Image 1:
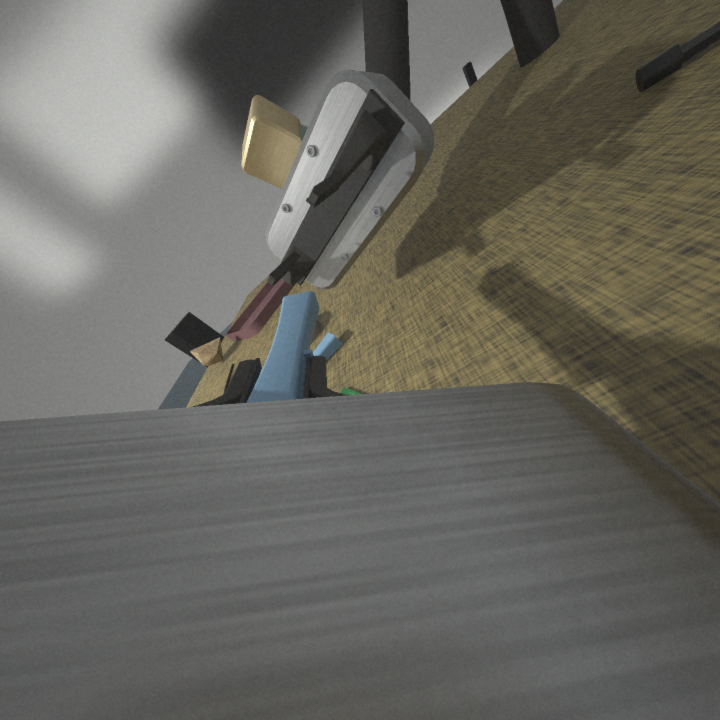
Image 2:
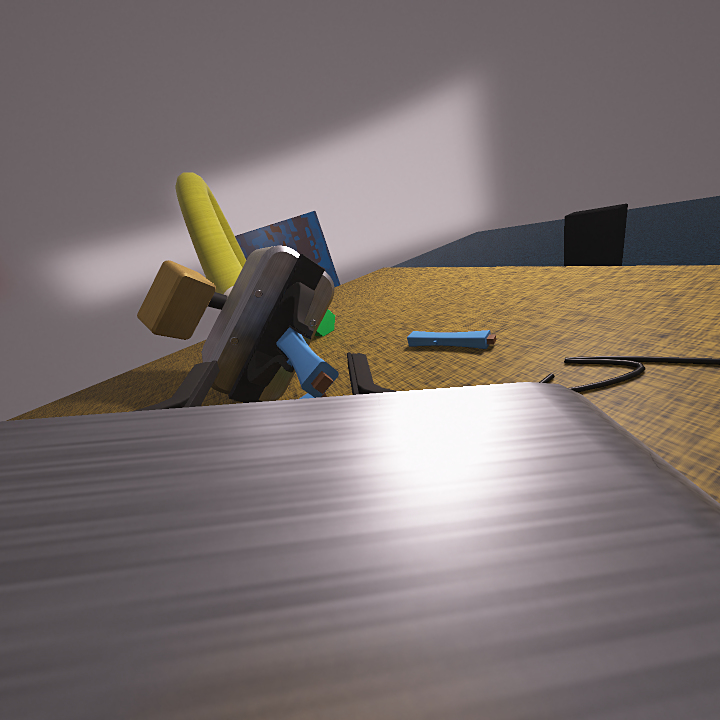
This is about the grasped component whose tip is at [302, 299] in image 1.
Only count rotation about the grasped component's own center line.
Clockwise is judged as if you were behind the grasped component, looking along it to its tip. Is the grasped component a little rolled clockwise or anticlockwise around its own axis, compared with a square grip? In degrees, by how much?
12.2 degrees anticlockwise
